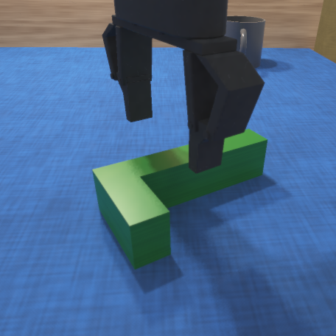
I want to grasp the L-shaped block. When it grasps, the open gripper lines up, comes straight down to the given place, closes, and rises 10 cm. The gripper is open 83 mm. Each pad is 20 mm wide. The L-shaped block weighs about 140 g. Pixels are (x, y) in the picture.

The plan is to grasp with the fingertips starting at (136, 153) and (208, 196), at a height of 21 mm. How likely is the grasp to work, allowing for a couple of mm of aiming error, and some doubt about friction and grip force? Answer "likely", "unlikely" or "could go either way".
likely
